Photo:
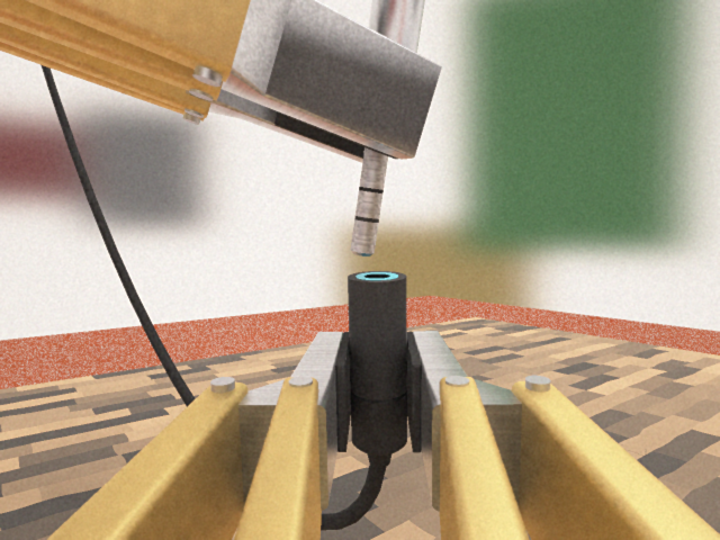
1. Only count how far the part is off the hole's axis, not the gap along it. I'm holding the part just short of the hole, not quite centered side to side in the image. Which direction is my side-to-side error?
Leftward.

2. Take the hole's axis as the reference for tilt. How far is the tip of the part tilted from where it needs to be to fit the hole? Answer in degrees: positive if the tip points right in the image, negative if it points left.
-9.2°

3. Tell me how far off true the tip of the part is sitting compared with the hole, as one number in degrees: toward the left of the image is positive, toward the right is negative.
9.2°
